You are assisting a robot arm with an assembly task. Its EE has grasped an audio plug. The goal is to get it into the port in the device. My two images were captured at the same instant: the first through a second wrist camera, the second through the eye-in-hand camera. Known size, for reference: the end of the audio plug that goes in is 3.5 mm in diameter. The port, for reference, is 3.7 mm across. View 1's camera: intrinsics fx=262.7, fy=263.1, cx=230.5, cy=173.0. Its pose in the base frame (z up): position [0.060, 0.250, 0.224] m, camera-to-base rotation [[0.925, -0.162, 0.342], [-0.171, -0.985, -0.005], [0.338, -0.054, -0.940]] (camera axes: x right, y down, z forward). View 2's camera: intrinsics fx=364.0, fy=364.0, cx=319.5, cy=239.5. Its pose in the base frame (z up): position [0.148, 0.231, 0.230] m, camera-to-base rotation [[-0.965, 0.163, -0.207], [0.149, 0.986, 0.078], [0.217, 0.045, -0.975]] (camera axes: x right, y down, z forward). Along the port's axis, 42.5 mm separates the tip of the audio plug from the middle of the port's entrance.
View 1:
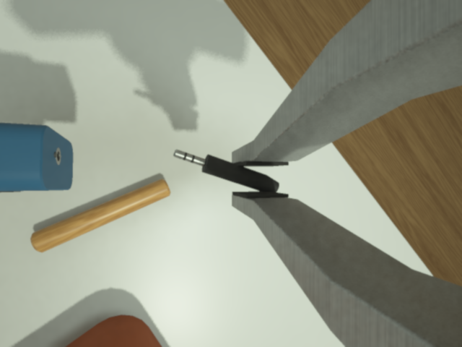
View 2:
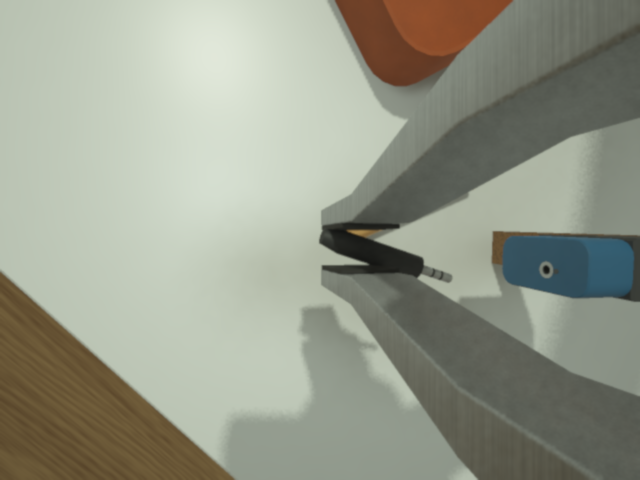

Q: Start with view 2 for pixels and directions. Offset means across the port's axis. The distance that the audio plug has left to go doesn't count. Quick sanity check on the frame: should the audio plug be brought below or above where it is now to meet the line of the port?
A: Above

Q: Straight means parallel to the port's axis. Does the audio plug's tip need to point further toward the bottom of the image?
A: No

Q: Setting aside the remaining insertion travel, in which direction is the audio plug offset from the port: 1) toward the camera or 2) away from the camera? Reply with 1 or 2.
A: 1

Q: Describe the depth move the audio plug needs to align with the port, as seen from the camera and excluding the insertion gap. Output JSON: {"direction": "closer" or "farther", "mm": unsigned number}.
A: {"direction": "farther", "mm": 1}

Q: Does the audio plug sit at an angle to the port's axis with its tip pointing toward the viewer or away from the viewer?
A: away
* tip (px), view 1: (174, 152)
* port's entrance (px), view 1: (58, 156)
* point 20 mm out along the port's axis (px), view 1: (116, 157)
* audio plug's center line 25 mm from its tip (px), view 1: (227, 170)
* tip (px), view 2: (450, 278)
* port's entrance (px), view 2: (546, 269)
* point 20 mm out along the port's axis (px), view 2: (502, 270)
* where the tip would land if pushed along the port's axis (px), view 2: (548, 277)
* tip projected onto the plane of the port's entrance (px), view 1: (57, 148)
